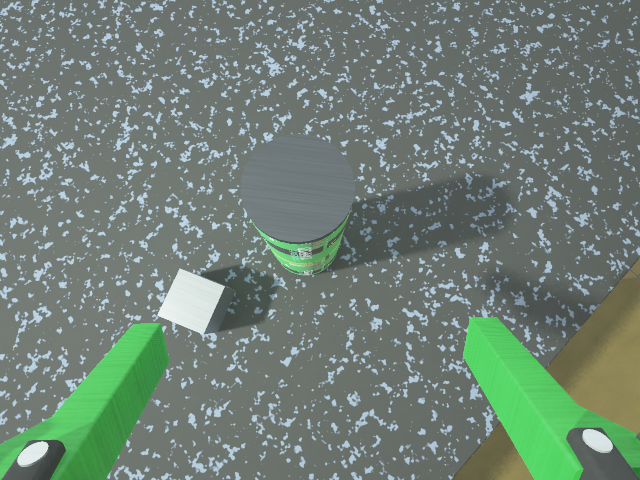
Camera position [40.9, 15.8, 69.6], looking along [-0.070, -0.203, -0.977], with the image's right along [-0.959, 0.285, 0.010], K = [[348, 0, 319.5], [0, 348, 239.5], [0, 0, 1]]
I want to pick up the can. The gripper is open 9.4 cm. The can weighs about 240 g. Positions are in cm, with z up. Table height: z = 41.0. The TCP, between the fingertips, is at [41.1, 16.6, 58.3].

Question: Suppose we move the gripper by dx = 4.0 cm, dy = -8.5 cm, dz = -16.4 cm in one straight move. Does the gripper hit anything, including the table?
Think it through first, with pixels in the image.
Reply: Path of the gripper's tip: [316, 340] to [240, 237]
Height above the table: 17.3 cm to 0.9 cm
After 11.2 cm, a finger hits the can at [333, 247].
Answer: Yes

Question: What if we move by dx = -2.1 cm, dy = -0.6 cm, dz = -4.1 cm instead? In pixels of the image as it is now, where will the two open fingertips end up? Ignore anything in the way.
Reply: [251, 308] and [466, 304]

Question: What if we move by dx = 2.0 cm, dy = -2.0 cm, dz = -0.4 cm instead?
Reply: [97, 301] and [382, 296]

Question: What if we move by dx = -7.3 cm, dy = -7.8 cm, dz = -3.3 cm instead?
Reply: [319, 122] and [520, 120]

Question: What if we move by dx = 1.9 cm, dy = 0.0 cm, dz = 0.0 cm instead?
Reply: [104, 361] and [410, 355]

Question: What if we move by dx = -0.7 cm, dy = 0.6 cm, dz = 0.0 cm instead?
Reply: [190, 357] and [493, 351]
